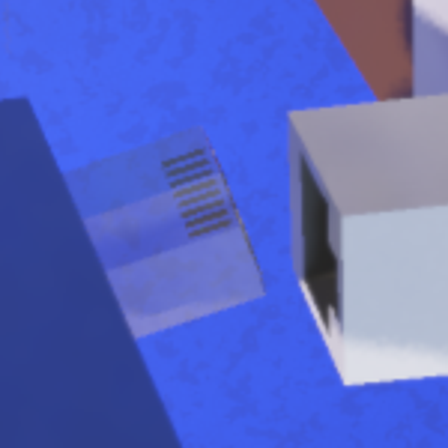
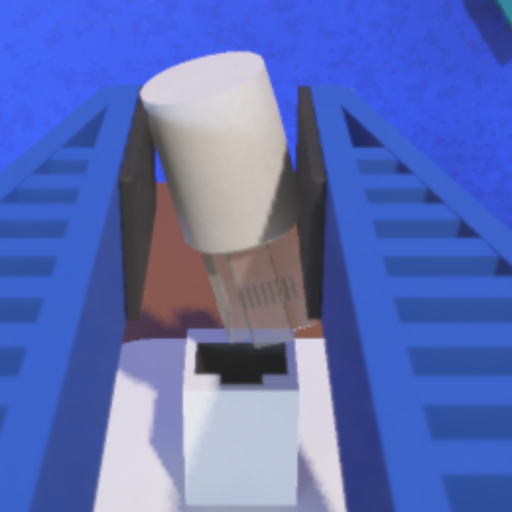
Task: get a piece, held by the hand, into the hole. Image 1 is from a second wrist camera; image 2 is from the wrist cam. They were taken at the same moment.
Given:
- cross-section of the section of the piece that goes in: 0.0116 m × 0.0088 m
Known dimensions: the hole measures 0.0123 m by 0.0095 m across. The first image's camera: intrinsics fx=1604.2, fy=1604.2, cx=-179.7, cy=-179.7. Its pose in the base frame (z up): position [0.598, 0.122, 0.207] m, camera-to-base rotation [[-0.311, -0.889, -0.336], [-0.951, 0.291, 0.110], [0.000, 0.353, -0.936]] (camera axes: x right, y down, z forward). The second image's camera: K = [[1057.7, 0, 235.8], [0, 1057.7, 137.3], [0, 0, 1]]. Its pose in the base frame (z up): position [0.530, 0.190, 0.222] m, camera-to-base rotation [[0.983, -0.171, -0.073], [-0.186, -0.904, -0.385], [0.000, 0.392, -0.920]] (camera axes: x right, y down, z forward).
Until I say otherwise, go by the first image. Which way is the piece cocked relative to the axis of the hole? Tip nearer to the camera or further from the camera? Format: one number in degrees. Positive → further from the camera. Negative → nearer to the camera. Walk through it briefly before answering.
If it were straight, the piece would be seen about 80° from end-on
It's seen about 88° from end-on
Its tail end leans 88 - 80 = 8° further from the camera, so its tip points nearer to the camera
Answer: -8

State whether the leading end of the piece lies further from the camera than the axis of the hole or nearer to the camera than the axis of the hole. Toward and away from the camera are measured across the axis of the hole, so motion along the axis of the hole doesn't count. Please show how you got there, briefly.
The first image: tip at [235, 208], hole at [315, 243]
The second image: tip at [272, 320], hole at [241, 358]
Let g be the gap along the axis, d the offset away from the first image's camera, and s the offset downward in the first image
s ≈ -3.2 mm
In the first image it looks 5.3 mm out along the axis: 0.98 g + 0.21 d = 5.3
In the second image it looks 4.2 mm across the axis (right is positive): -0.6 d - 0.8 s = 4.2
Solving: g = 6.0 mm, d = -2.7 mm
Answer: Nearer

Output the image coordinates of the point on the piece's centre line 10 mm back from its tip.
[110, 250]

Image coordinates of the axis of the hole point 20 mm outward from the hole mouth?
[55, 272]

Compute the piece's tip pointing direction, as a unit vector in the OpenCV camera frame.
[0.93, -0.35, -0.12]

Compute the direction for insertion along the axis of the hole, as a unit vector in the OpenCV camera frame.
[0.99, -0.12, -0.05]

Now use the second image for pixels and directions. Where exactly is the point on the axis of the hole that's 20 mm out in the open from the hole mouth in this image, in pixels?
[241, 225]

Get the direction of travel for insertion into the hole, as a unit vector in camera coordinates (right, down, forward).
[0.00, 0.92, 0.39]

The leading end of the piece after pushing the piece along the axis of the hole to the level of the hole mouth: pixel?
[272, 359]

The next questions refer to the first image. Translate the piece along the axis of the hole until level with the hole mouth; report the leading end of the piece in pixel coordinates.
[314, 199]

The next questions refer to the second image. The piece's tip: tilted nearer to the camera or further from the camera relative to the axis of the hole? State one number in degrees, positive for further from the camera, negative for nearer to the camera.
1
